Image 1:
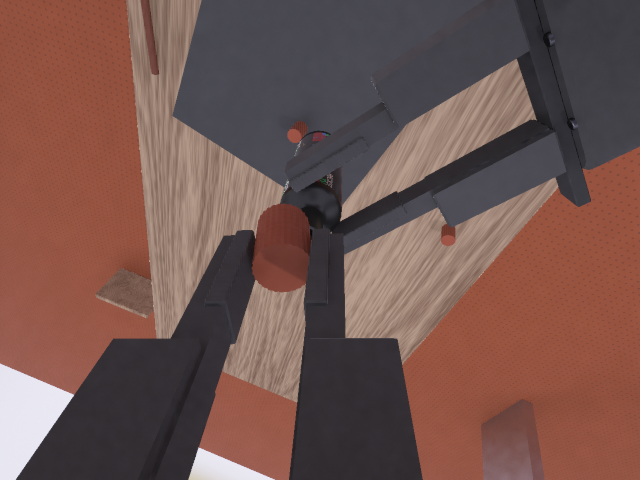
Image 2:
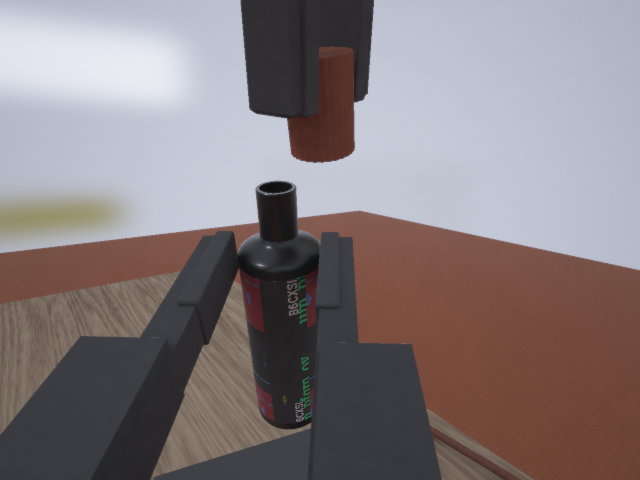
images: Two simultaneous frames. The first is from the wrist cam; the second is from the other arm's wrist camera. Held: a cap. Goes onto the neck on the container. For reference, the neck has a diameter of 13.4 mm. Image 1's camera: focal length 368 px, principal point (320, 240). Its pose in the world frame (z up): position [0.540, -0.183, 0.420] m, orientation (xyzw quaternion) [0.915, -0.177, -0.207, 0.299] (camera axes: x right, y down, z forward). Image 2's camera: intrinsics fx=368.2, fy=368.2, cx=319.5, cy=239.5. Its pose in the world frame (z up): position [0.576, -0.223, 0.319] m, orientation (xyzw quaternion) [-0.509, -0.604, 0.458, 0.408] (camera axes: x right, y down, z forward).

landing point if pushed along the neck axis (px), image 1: (287, 210)

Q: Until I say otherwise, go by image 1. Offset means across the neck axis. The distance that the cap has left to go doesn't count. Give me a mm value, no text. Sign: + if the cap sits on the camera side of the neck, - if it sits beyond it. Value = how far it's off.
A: 12

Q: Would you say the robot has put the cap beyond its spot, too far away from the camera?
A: No

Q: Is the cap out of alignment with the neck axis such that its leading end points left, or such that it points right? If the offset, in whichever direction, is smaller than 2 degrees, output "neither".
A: left

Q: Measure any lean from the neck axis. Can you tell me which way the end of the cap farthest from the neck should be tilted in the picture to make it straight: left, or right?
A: Left
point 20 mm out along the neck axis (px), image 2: (271, 124)
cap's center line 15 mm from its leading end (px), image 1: (283, 248)
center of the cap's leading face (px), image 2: (322, 149)
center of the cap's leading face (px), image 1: (283, 226)
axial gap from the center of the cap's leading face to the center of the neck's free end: 13 mm
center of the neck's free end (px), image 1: (306, 239)

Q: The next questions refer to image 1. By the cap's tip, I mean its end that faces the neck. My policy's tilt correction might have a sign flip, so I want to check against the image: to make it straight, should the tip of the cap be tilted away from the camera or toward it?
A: The tip should be tilted toward the camera.

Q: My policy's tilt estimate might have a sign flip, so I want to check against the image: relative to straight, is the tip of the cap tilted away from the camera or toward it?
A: The tip is tilted away from the camera.
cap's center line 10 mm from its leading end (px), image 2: (320, 116)
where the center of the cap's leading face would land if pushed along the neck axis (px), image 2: (323, 188)
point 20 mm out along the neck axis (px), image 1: (301, 267)
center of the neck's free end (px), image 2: (275, 187)

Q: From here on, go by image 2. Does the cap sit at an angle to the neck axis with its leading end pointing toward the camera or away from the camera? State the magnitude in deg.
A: 6 degrees away

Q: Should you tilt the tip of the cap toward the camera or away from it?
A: toward
